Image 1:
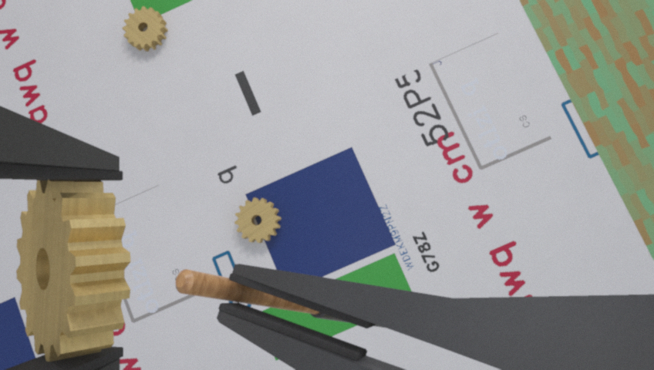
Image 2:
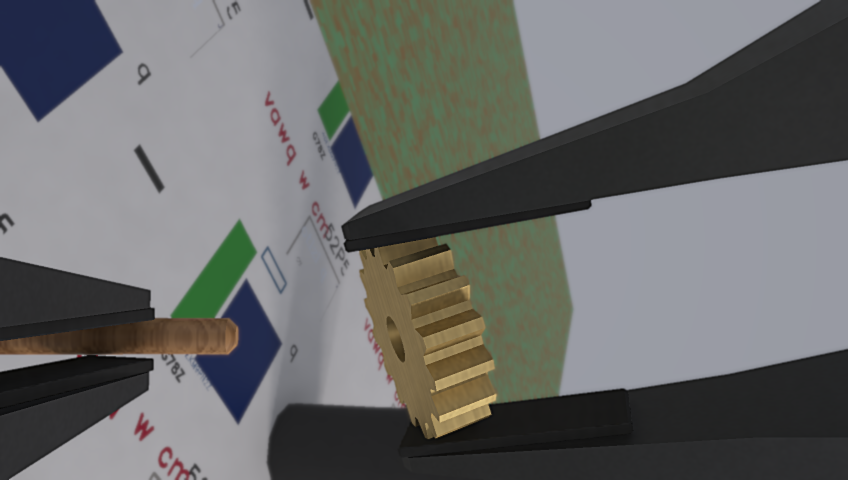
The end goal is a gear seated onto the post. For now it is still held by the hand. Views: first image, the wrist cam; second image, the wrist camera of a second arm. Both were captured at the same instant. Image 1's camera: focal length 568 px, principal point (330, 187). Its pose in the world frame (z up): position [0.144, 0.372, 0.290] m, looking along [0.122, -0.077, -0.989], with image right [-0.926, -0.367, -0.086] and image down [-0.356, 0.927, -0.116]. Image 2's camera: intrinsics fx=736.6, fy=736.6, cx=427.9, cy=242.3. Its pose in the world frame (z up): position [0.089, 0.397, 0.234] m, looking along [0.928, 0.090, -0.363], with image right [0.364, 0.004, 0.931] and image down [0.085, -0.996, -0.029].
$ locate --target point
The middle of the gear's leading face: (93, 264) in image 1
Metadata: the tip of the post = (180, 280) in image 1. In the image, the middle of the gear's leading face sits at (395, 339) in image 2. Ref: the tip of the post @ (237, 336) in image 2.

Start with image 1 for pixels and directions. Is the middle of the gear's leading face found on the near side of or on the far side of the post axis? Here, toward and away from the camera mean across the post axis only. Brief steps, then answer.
Image 1: leading end at (93, 264), post at (180, 280)
Image 2: leading end at (395, 339), post at (237, 336)
Let g be the gap along the axis, d the offset away from image 1's camera, and s the offset downward in image 1
s ≈ -0.1 mm
In image 1 it looks 15.9 mm out along the axis: 0.71 g + 0.71 d = 15.9
In image 2 it looks 23.3 mm out along the axis: 0.99 g + 0.15 d - 0.04 s = 23.3
Solving: g = 23.7 mm, d = -1.3 mm
Final answer: near side
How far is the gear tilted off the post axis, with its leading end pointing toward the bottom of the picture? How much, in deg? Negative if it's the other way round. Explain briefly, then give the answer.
Leading end at (93, 264)
10 mm back along its center line: (35, 269)
If it were straight, that would be at (44, 255)
The difference has a component of 15.8 px toward the bottom of the picture
At about 6.01 px/mm, that's 15.8 / 6.01 = 2.6 mm
Its rear end leans asin(2.6 / 10) = 15° that way, so its leading end points toward the top of the picture
Final answer: -15
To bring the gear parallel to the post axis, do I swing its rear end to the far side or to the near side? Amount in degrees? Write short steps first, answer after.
If it were straight, the gear would be seen about 53° from end-on
It's seen about 69° from end-on
Its rear end leans 69 - 53 = 16° to the far side, so its leading end points to the near side
Final answer: 16° to the near side
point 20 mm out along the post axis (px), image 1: (105, 267)
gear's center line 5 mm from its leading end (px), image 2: (425, 328)
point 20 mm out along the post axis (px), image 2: (370, 336)
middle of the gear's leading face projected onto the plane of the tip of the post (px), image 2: (235, 339)
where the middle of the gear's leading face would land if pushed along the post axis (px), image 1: (184, 280)
